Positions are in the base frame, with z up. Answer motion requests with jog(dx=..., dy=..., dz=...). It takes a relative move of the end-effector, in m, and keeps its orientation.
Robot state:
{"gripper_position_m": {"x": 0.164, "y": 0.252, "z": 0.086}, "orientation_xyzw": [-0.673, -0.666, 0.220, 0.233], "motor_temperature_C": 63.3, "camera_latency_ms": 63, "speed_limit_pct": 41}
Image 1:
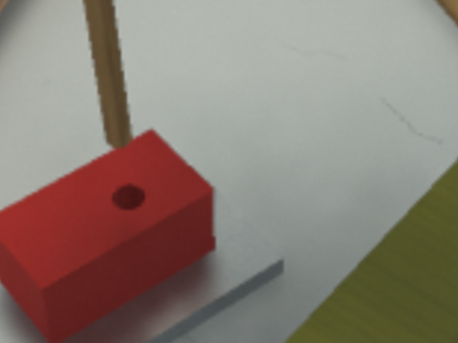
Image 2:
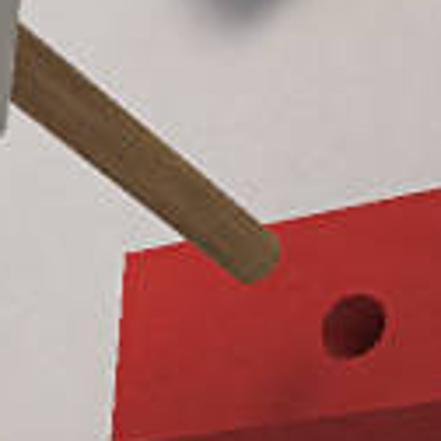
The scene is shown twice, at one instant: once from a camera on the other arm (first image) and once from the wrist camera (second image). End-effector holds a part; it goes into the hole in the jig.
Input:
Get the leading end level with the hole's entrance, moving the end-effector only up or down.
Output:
jog(dx=0.000, dy=0.000, dz=-0.016)
